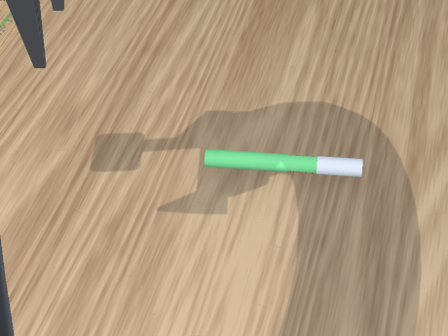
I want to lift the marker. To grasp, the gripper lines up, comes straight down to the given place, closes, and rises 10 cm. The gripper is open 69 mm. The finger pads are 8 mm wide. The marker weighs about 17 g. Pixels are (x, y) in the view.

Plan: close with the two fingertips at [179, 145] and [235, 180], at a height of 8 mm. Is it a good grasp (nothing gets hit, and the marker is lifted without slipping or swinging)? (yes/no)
no
